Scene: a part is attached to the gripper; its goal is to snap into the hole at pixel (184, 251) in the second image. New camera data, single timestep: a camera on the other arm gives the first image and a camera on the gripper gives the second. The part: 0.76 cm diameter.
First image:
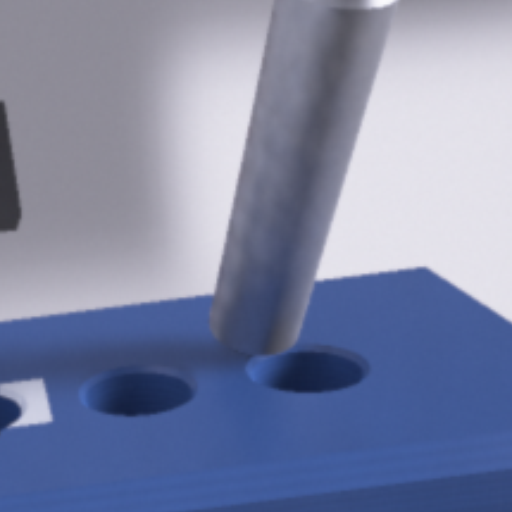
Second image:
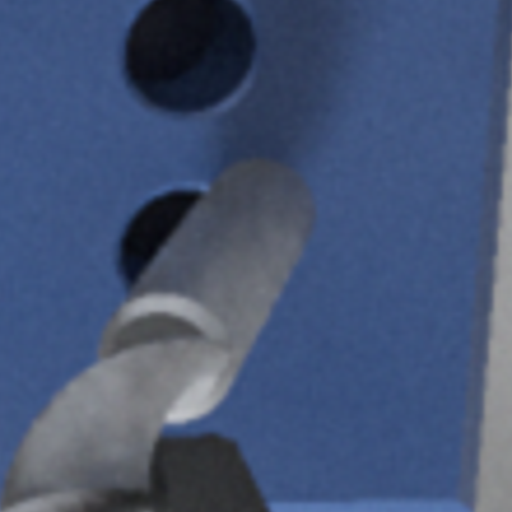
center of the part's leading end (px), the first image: [251, 332]
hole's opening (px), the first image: [306, 367]
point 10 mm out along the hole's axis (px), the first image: [310, 249]
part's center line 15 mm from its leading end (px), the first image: [290, 180]
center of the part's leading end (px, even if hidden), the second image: [260, 209]
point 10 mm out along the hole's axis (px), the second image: [207, 284]
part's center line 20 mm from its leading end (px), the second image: [200, 304]
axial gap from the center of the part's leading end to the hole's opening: 1.6 mm
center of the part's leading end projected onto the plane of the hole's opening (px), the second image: [256, 205]
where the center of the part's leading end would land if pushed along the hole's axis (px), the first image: [251, 350]
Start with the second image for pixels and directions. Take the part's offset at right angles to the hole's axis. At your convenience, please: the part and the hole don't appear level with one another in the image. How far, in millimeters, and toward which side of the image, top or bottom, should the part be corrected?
Toward the bottom, 3.4 mm
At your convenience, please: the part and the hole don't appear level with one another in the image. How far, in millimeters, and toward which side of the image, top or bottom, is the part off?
Toward the top, 3.4 mm
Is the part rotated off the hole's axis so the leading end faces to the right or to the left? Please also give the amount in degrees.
right, 20°
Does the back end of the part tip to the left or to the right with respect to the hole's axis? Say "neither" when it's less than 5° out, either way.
left
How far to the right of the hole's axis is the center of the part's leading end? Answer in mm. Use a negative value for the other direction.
4.7
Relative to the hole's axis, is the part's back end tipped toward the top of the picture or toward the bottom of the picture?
down
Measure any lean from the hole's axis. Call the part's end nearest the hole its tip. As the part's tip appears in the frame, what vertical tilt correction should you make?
Tip tilted down
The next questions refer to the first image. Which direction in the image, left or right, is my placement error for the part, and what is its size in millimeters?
Left, 4.5 mm
